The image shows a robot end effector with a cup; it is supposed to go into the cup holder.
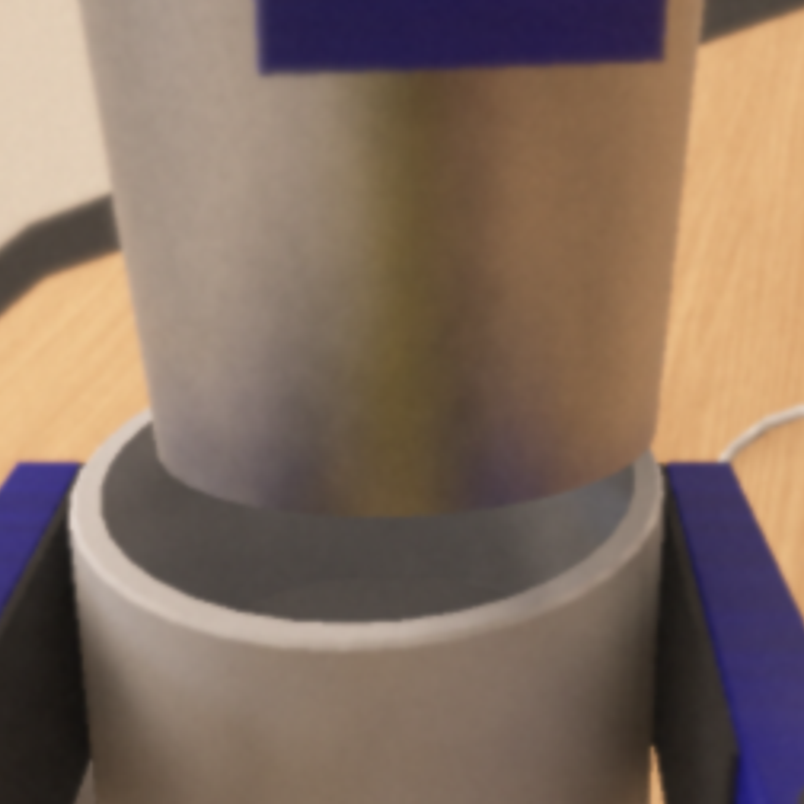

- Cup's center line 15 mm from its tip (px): (403, 238)
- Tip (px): (409, 424)
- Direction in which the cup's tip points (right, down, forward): [0.03, 0.99, 0.10]
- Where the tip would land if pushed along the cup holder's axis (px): (410, 462)
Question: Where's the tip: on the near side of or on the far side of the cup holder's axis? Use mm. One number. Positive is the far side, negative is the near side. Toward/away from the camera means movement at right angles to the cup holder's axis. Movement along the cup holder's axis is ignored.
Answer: +0.3
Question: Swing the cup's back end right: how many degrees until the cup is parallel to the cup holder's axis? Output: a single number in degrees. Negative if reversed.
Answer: +0.9
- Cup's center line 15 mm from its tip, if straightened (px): (406, 246)
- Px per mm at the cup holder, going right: 12.5
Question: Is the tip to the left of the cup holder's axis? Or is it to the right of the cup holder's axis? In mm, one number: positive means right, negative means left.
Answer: +3.1
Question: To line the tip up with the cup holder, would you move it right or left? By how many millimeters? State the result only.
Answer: Left, 3.1 mm
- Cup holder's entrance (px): (371, 465)
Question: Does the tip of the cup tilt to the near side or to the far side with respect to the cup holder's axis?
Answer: Near side
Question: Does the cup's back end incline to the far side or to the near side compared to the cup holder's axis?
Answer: Far side
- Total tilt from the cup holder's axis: 9.4°
